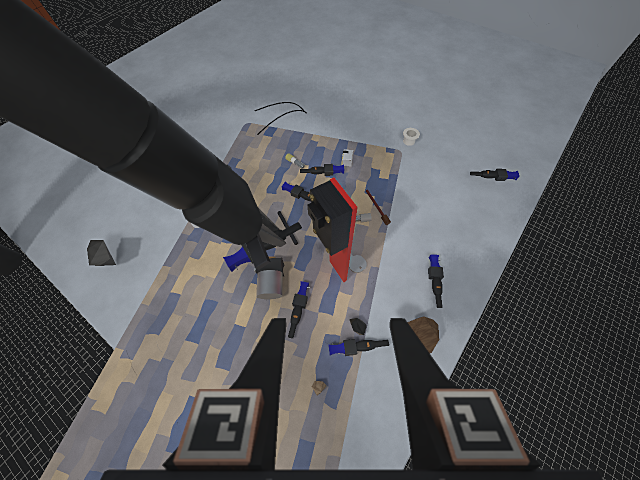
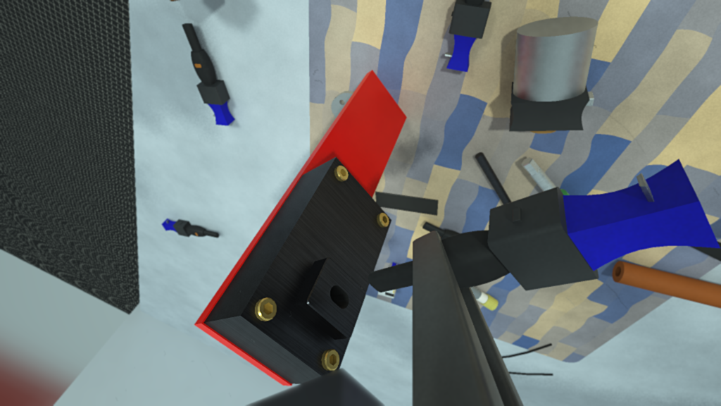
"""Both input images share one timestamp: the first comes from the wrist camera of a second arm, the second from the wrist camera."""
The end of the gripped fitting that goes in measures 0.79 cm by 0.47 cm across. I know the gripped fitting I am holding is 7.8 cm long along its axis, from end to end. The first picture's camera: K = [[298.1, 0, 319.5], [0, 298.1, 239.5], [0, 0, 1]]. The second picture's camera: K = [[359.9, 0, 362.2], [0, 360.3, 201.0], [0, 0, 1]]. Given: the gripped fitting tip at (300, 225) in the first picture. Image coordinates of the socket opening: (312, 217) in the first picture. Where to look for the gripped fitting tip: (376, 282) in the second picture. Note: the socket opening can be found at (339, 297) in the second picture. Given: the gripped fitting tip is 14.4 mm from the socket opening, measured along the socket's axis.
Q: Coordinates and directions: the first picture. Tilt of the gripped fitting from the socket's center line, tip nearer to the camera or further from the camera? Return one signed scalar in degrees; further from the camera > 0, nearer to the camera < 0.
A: 1
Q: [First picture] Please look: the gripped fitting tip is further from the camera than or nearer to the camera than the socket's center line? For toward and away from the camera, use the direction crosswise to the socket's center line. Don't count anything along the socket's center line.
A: further
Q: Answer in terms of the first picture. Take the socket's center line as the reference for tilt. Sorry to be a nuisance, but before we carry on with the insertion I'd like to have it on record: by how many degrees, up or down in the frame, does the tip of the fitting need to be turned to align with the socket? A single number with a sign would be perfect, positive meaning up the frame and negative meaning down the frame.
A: -2°
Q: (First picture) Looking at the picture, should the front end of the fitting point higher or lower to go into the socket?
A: lower
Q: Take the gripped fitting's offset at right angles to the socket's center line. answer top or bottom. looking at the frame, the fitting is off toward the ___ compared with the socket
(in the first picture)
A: bottom
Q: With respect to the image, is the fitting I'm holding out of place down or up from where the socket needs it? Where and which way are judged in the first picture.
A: down
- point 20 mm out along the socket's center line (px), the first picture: (294, 226)
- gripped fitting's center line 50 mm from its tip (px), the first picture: (254, 249)
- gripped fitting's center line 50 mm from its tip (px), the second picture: (536, 242)
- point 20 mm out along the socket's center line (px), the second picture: (386, 288)
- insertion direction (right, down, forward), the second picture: [-0.73, 0.30, 0.62]
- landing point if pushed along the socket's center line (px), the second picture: (344, 288)
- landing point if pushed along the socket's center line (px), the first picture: (312, 218)
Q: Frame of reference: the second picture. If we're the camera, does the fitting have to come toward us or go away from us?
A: toward us
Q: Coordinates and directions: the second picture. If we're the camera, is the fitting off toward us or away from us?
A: away from us
